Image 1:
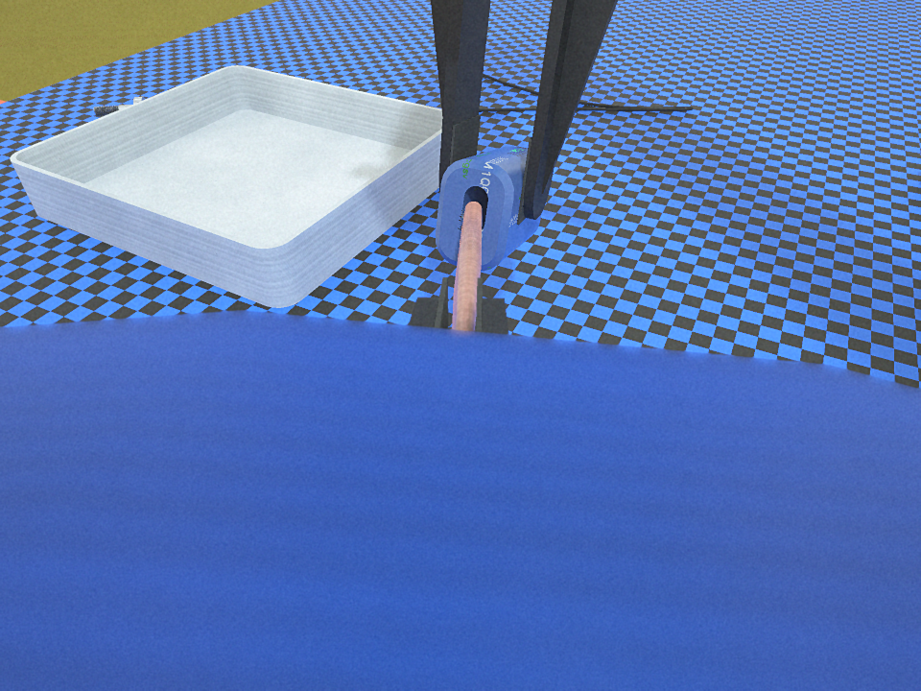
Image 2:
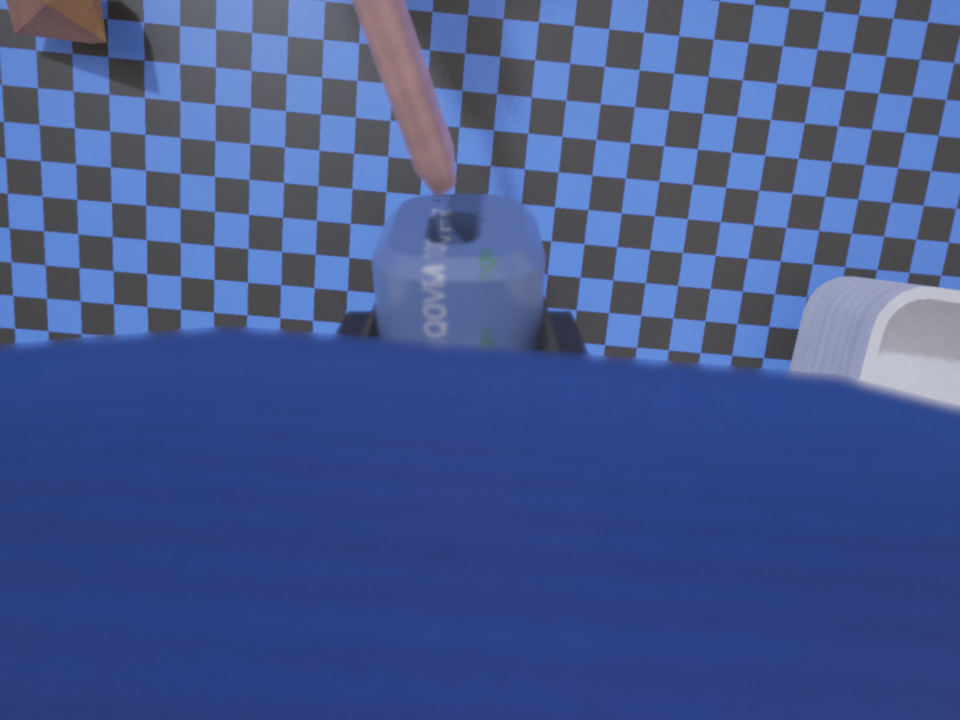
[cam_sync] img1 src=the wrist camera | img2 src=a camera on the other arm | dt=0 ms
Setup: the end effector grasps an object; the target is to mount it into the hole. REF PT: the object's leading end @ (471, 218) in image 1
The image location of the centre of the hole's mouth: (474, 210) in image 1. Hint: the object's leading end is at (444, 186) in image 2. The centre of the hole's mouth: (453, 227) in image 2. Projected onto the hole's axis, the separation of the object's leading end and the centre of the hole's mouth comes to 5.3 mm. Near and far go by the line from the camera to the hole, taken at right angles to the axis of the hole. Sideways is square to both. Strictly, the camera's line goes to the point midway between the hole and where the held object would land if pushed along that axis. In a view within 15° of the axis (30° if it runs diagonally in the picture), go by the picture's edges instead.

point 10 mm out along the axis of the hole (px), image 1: (463, 216)
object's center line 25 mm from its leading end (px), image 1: (470, 241)
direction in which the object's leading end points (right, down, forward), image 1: [0.03, -0.42, 0.91]
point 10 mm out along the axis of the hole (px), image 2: (452, 152)
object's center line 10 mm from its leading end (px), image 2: (418, 111)
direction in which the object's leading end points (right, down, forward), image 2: [0.31, 0.83, 0.47]
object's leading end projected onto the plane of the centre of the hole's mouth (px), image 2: (445, 224)
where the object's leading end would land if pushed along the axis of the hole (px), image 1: (477, 215)

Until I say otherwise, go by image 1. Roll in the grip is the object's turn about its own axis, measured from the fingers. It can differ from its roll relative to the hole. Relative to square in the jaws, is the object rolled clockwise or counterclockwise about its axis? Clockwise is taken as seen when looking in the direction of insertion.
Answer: clockwise

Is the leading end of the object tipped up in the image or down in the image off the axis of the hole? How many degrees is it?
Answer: 11 degrees up

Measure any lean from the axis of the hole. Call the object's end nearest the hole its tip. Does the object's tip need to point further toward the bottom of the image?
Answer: Yes

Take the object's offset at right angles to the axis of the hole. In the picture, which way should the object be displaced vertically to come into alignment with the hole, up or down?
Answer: Up

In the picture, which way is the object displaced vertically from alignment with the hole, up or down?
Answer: Down

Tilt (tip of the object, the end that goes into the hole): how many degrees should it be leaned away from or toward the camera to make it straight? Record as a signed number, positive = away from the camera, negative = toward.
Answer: -14°

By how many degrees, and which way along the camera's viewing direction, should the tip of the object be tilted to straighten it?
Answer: 14° toward the camera

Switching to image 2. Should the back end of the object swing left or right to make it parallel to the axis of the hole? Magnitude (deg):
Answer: 18 degrees right

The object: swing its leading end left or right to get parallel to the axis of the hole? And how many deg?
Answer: 18 degrees left
